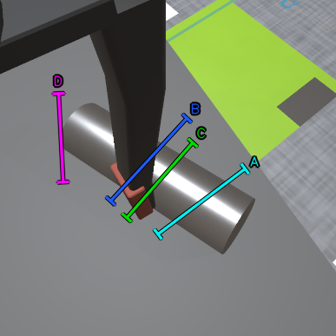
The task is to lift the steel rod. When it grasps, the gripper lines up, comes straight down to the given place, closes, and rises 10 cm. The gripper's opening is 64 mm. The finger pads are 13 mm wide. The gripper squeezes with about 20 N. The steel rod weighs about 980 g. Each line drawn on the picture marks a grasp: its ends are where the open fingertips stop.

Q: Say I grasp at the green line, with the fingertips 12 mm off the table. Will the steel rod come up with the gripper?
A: Yes.
